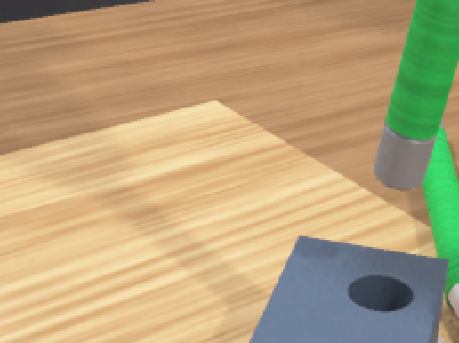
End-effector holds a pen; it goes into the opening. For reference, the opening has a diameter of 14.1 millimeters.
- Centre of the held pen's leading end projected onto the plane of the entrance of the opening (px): x=385, y=289
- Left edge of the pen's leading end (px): x=376, y=174

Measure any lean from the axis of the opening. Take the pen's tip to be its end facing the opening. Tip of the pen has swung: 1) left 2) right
1
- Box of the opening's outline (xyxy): [347, 275, 413, 311]
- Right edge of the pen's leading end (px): x=417, y=183
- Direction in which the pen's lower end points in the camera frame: [-0.24, 0.76, 0.61]

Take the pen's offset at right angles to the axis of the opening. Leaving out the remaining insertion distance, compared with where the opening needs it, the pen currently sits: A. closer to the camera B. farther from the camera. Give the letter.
B
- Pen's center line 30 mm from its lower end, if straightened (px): x=412, y=33
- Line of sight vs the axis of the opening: 57°
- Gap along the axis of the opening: 26.5 mm

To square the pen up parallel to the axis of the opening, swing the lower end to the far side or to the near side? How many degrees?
Near side, 3°
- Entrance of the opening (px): x=380, y=293
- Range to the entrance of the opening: 24.0 cm
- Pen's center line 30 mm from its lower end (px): x=434, y=41
